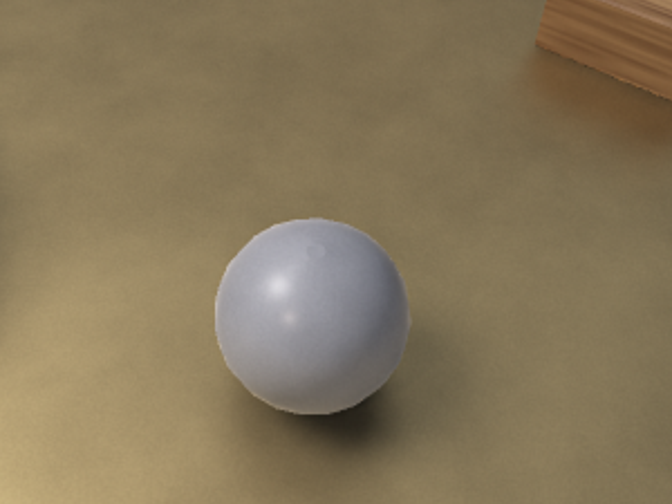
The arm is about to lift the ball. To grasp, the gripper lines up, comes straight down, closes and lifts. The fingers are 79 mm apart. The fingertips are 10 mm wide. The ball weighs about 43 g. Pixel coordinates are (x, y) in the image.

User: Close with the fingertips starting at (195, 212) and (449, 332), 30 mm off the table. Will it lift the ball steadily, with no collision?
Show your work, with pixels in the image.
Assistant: Way in: clear.
The fingers overlap it by 21 mm from their tips.
Width at the pads: 47 mm
Once gripped, the pads press on it about 20° from head-on.
Weight: about 43 g
Center of mass: (312, 316), 11 mm horizontally from the middle of where it's gripped
The pads can hold that.
Answer: Yes
